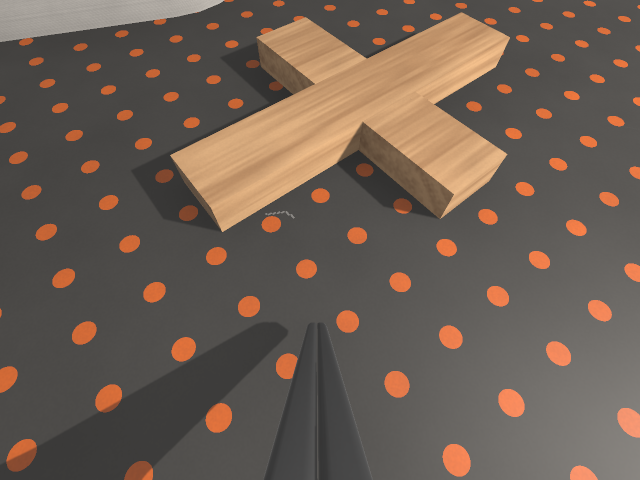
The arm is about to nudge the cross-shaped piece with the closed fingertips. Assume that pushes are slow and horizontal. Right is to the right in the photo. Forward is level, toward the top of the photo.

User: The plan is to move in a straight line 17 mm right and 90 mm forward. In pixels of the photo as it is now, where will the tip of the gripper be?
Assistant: (359, 114)

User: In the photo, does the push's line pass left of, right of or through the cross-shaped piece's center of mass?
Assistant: Through it

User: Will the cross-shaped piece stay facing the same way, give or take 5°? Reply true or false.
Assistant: true

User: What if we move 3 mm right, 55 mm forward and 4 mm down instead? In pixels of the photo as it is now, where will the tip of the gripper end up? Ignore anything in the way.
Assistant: (325, 185)

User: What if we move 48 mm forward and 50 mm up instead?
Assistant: (317, 51)
